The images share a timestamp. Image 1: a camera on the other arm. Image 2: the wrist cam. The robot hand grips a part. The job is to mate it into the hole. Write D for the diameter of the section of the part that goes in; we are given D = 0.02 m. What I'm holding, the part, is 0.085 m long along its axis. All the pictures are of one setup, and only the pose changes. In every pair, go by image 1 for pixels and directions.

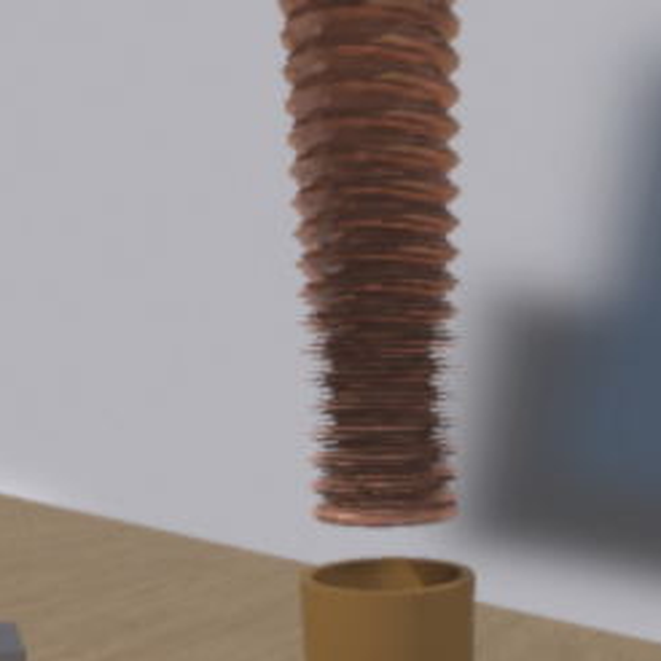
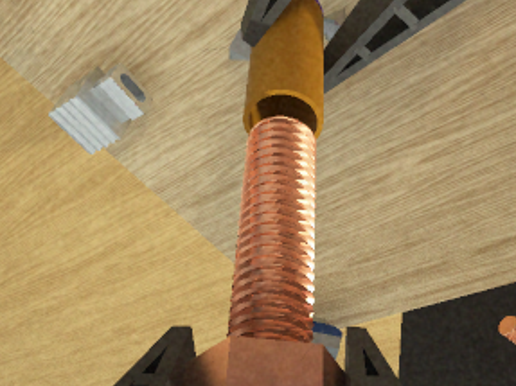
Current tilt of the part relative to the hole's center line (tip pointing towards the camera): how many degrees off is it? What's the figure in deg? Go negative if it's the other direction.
0.0

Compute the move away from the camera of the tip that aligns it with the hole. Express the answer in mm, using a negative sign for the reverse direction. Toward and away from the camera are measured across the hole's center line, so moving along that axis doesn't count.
0

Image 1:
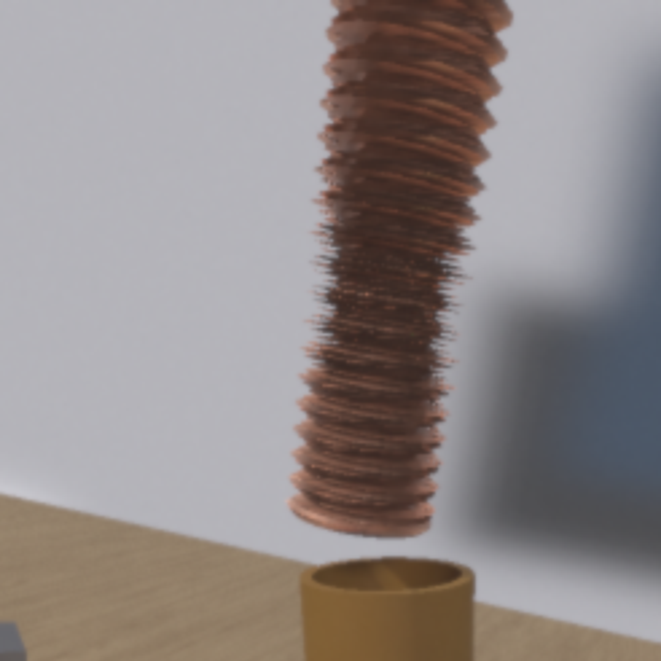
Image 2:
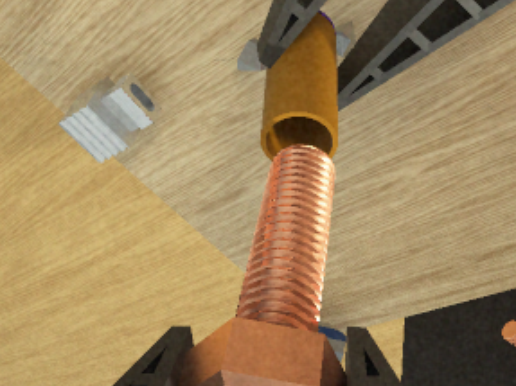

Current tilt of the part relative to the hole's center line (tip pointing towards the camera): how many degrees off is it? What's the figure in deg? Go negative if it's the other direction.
-5.6

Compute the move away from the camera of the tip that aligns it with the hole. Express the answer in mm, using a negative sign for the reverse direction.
-3

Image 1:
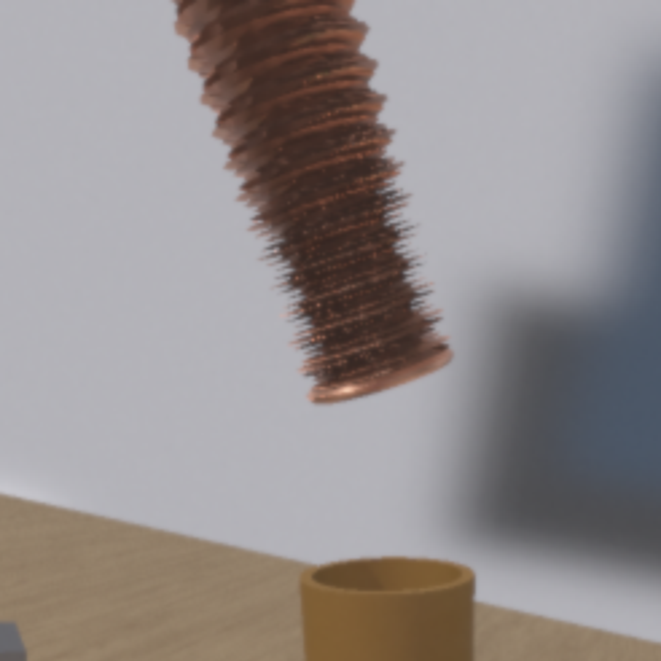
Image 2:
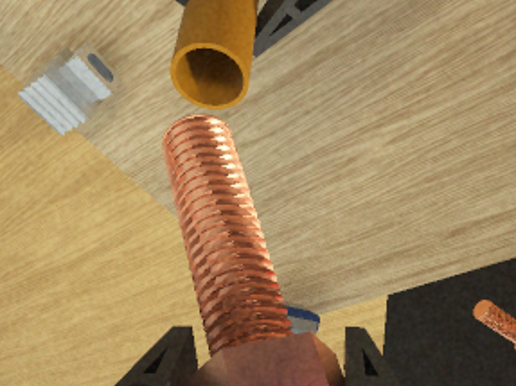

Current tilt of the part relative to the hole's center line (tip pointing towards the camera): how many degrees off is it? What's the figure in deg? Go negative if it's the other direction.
-7.5

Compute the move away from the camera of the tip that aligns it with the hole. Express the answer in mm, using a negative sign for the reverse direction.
-2

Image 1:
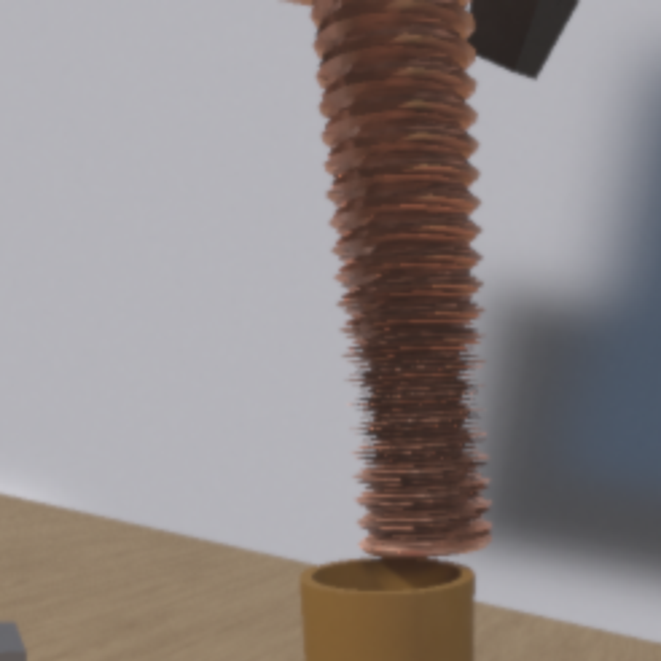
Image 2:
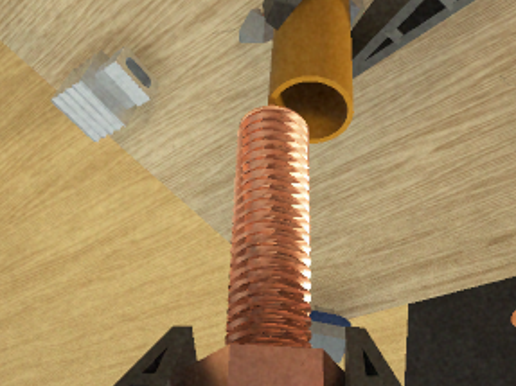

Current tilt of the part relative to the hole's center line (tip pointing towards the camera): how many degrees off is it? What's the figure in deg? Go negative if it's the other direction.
1.0

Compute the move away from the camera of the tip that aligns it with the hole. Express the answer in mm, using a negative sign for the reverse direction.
-10

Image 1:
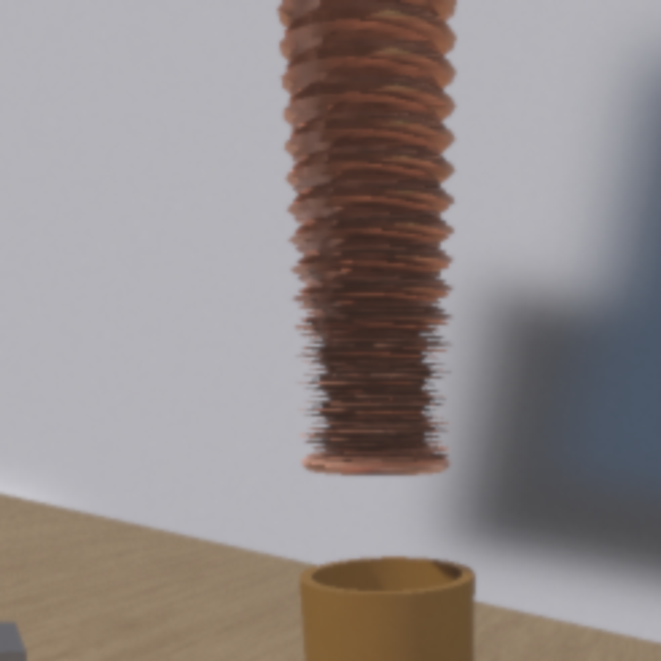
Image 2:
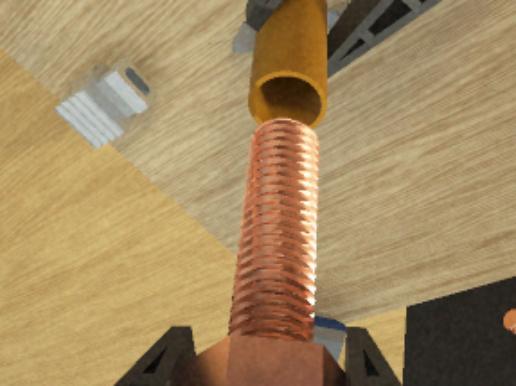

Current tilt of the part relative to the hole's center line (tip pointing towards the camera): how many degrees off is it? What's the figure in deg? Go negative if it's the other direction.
0.0

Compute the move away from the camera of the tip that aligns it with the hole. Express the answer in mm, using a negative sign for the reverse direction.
-2
